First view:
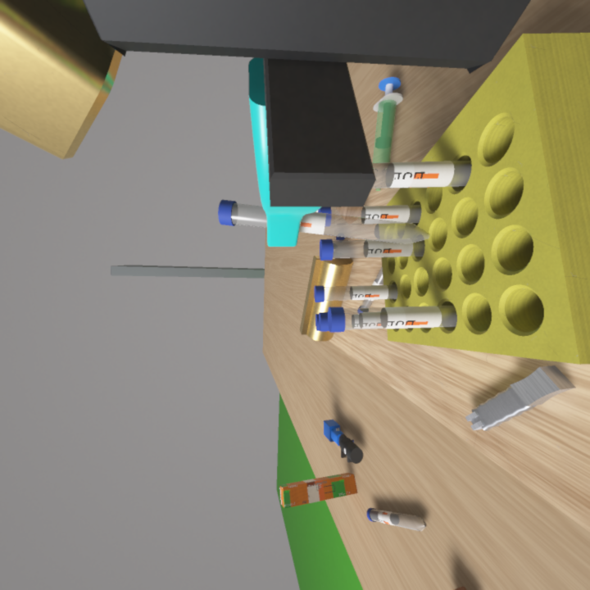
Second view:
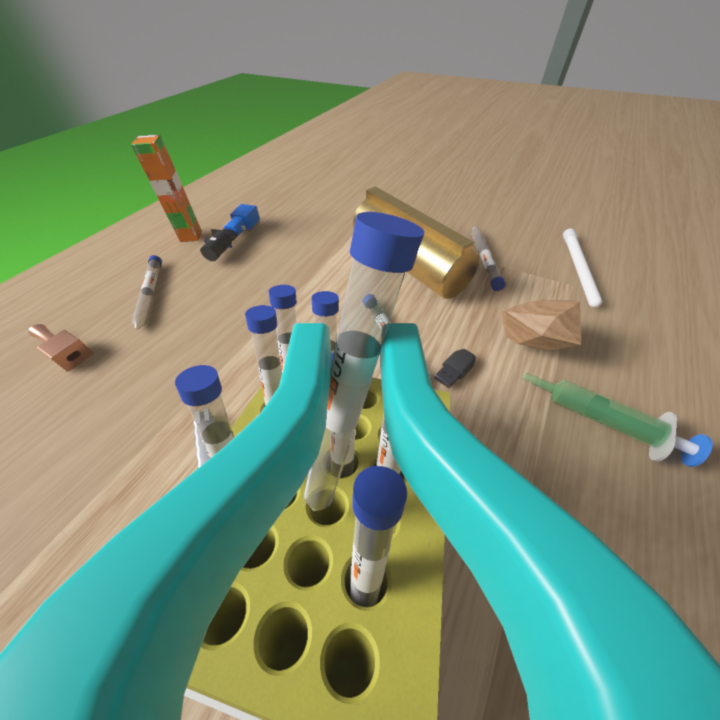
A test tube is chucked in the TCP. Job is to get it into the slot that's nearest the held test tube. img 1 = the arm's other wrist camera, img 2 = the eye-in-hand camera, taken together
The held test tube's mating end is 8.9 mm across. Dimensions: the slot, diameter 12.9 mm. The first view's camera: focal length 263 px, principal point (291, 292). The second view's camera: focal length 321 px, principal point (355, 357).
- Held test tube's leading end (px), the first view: (428, 236)
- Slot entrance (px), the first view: (437, 235)
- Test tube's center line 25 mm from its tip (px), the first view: (369, 229)
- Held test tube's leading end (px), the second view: (315, 507)
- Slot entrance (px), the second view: (327, 505)
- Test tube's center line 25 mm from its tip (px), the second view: (327, 463)
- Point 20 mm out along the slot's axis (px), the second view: (326, 472)
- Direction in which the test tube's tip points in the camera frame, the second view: [-0.20, 0.77, 0.61]
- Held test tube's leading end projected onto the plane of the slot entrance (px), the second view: (316, 517)
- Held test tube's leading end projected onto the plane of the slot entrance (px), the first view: (444, 235)
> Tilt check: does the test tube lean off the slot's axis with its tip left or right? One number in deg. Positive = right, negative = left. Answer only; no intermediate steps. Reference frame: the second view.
-9.7
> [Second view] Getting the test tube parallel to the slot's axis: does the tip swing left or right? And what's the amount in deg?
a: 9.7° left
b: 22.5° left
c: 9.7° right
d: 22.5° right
c
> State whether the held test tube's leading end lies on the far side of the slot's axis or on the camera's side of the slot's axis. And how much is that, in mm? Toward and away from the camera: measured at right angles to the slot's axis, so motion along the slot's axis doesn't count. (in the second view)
4 mm to the camera's side
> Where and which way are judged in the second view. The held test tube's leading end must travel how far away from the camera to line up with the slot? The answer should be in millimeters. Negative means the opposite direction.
4
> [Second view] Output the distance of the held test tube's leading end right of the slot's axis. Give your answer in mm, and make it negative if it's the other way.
-4
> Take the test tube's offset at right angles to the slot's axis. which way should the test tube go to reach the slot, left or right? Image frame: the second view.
right
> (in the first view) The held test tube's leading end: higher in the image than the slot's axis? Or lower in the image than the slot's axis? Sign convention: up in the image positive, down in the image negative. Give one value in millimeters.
0
